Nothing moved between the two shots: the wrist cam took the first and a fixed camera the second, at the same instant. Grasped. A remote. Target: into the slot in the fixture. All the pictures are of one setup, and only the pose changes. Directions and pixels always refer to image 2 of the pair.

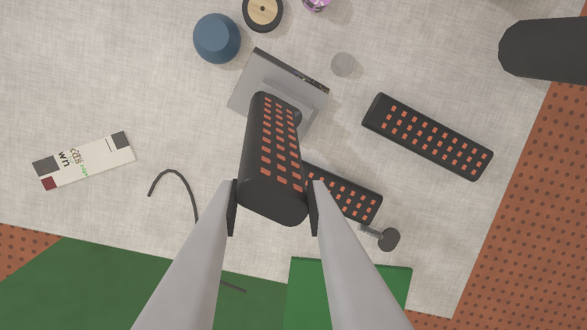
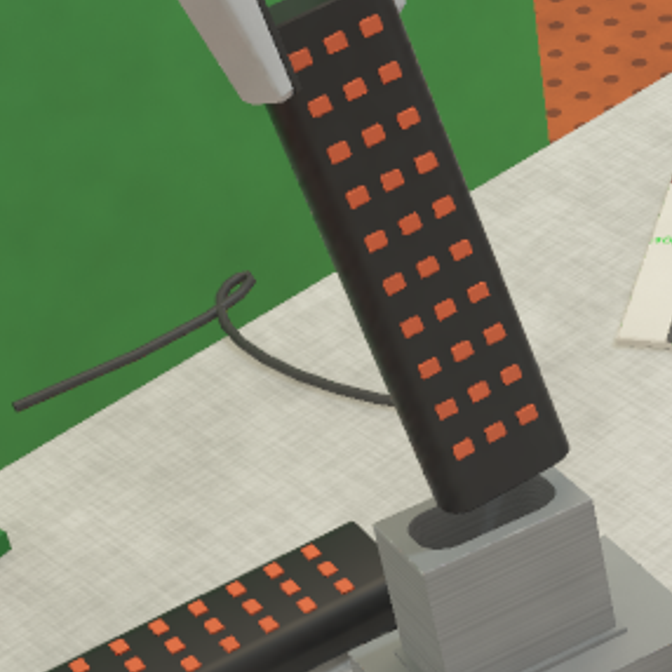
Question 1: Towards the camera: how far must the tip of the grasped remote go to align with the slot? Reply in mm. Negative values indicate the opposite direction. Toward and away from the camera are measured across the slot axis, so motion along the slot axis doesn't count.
+1.2
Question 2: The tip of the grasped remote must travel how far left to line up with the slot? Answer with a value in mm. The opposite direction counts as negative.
+7.3
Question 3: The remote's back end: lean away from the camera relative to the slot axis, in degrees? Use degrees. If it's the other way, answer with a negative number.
+5
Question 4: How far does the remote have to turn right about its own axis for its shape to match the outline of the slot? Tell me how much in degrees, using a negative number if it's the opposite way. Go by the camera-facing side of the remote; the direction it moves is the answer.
+2
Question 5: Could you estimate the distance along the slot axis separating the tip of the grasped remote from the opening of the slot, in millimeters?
8.1

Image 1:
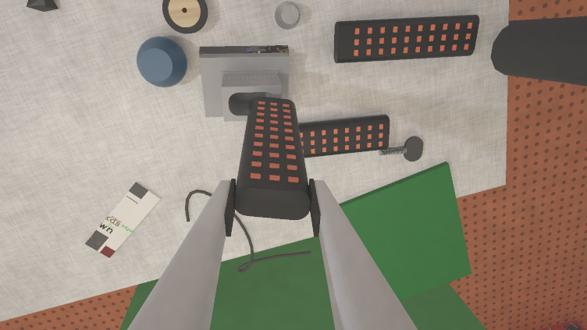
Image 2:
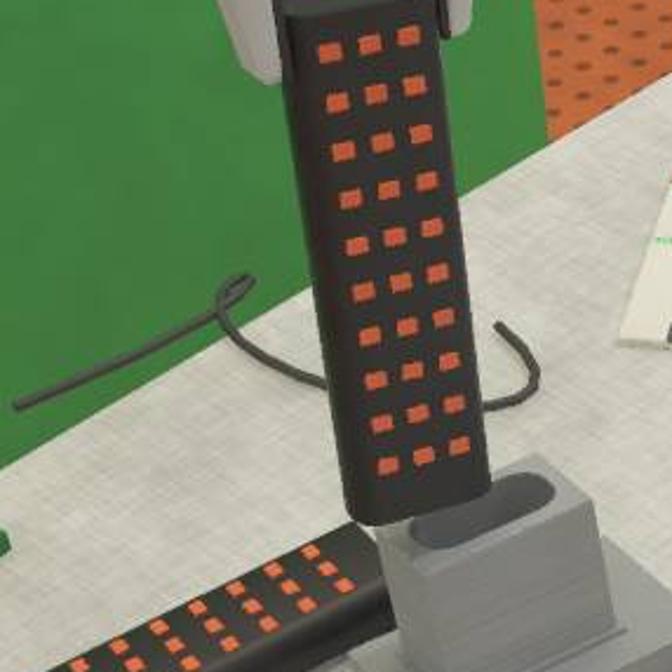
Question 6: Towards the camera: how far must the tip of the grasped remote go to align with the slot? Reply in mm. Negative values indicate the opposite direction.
-5.8
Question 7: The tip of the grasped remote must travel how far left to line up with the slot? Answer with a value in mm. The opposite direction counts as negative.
-15.0
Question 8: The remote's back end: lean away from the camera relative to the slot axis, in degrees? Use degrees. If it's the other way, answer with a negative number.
+1
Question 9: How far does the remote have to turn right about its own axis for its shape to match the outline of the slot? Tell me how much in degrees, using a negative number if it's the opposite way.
+6
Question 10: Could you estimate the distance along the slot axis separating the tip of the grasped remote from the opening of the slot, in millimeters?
11.6

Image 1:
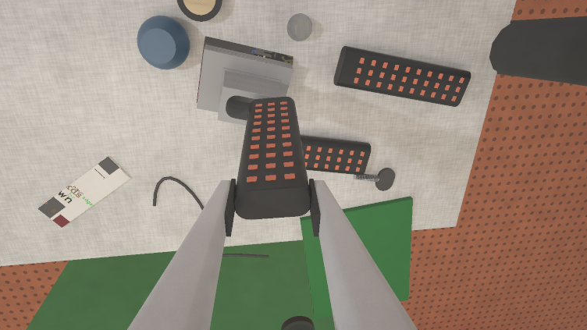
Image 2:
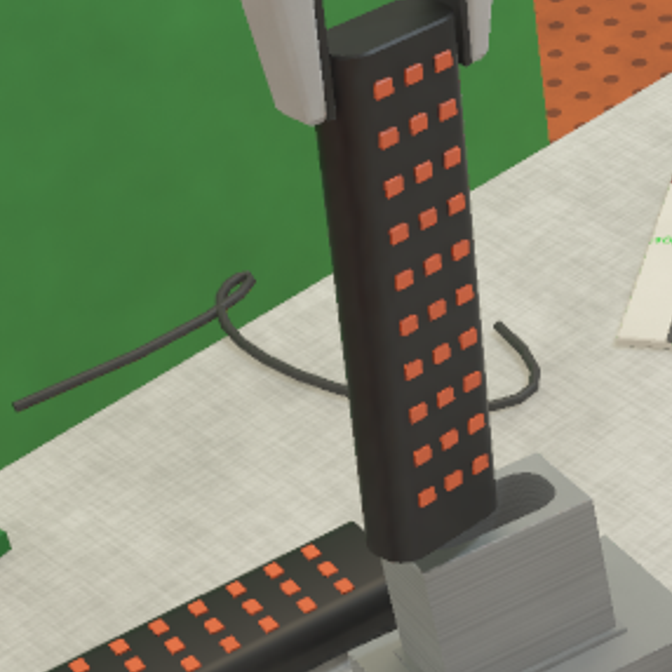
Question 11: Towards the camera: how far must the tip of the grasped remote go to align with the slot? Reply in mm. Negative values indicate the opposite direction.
-13.8
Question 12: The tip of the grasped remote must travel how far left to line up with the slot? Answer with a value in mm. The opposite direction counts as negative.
-13.1
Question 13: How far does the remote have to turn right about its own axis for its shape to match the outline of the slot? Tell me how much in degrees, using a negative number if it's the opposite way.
-19
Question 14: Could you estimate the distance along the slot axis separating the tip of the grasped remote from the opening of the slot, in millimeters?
7.6

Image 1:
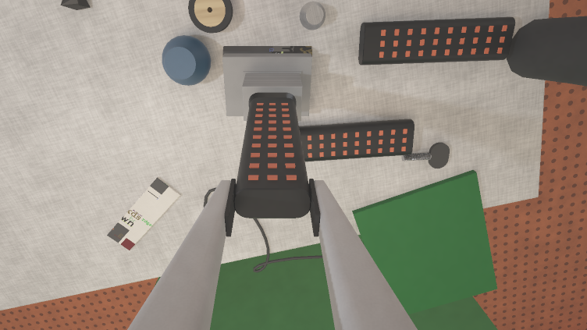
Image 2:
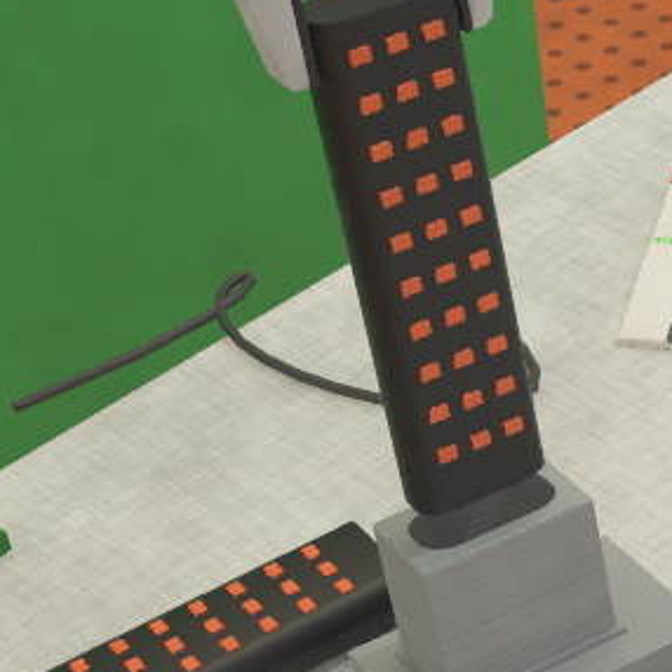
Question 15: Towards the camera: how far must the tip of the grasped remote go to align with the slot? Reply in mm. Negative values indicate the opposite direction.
0.0
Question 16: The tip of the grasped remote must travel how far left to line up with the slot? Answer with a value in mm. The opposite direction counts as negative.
0.0
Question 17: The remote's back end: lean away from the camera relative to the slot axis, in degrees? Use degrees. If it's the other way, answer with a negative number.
0
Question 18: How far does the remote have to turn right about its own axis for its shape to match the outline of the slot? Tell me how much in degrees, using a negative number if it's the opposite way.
0
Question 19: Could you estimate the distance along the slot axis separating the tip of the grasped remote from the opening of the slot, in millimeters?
9.1

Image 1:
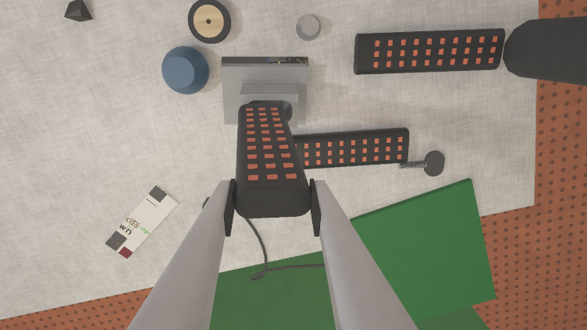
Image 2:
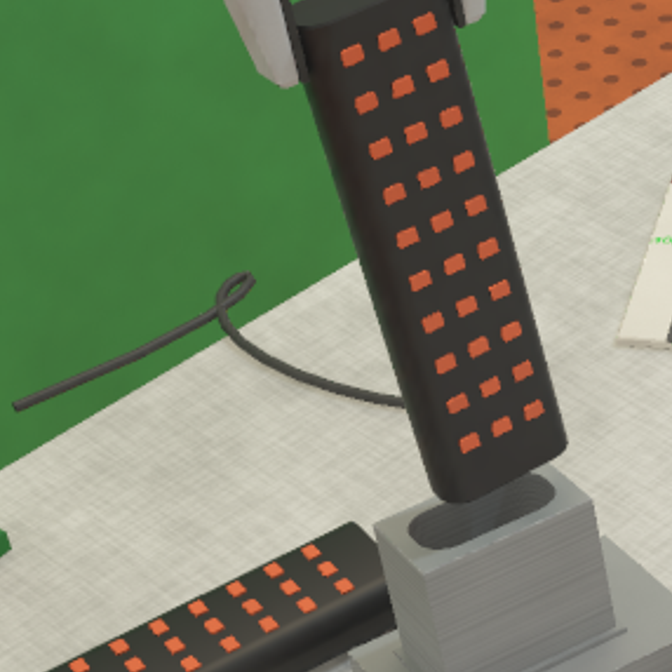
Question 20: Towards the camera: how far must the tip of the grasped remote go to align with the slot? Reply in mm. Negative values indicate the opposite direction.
+0.2
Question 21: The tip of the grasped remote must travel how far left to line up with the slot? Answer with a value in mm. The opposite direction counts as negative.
+7.0
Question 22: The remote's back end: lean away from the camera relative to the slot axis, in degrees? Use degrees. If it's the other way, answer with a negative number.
-2
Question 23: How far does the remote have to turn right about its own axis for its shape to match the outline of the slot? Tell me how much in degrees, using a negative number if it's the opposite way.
0
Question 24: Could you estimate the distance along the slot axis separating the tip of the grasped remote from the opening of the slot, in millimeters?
12.0

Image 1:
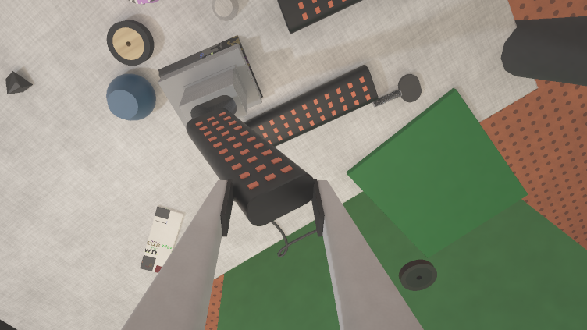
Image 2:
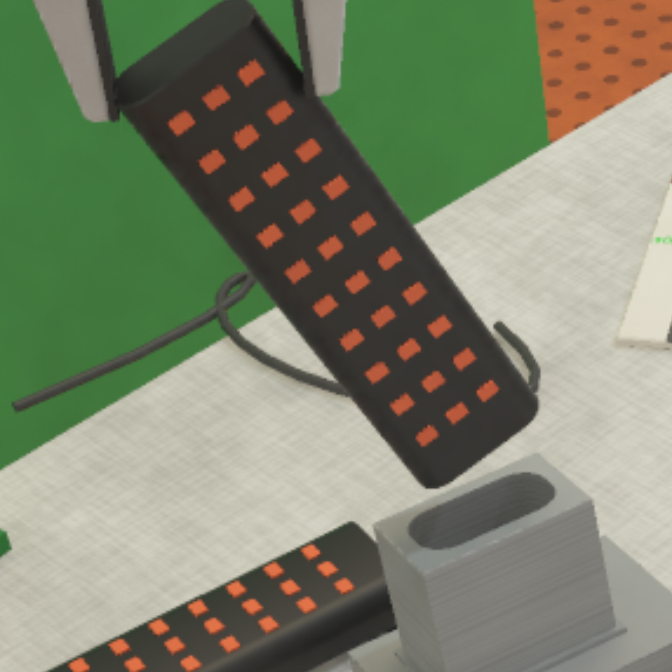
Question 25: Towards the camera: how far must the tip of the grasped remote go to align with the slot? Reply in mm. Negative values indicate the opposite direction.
+1.2
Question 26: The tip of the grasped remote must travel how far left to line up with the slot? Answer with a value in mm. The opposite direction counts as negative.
+2.7
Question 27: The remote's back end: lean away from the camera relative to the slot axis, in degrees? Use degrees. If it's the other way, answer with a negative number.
-9
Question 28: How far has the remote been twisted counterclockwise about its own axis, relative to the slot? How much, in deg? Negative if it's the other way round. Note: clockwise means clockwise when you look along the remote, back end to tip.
-8
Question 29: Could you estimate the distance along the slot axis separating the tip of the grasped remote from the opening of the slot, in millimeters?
20.9
